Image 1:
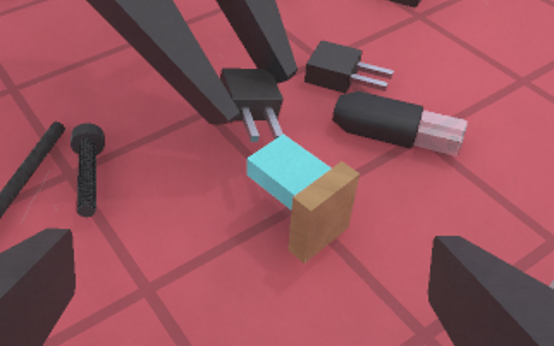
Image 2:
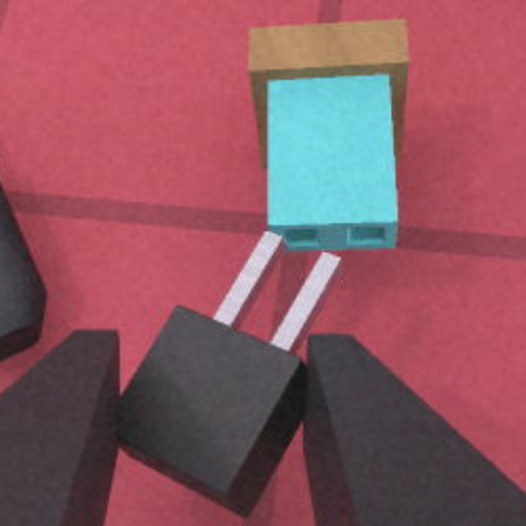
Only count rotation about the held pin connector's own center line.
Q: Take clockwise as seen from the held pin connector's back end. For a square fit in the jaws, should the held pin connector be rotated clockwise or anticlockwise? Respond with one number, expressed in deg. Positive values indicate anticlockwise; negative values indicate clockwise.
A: -20.1

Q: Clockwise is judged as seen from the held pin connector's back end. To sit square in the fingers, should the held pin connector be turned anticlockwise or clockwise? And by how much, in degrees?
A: 20.1° clockwise

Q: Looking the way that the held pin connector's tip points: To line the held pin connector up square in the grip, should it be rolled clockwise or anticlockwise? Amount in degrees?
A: 20.1° clockwise
